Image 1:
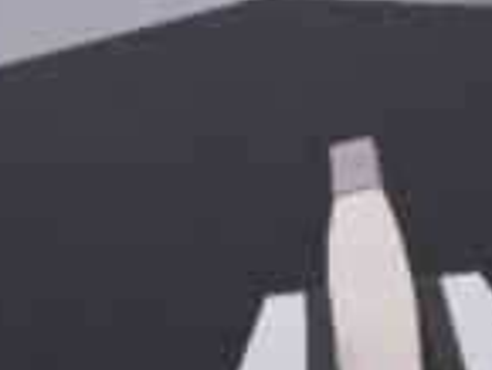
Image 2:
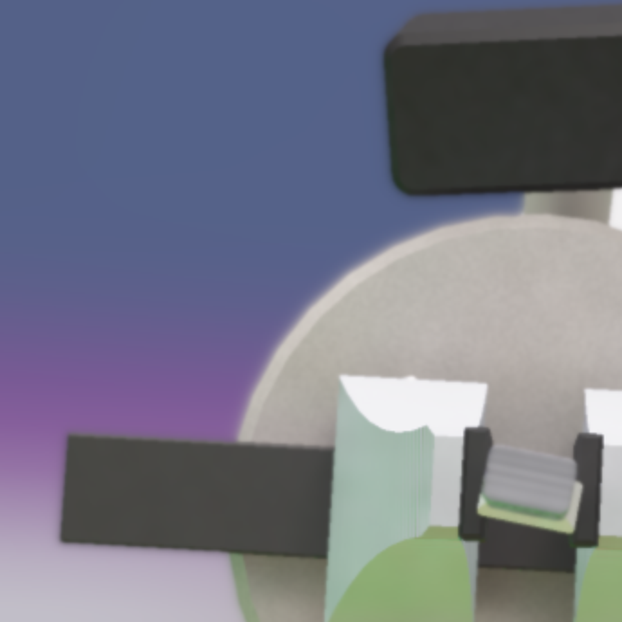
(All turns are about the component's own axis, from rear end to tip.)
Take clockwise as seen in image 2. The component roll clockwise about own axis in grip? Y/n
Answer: Yes
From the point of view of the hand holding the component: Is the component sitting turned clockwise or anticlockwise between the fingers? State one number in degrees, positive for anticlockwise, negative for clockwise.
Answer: 8
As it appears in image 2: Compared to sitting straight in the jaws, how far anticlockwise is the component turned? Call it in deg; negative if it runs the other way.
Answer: -8
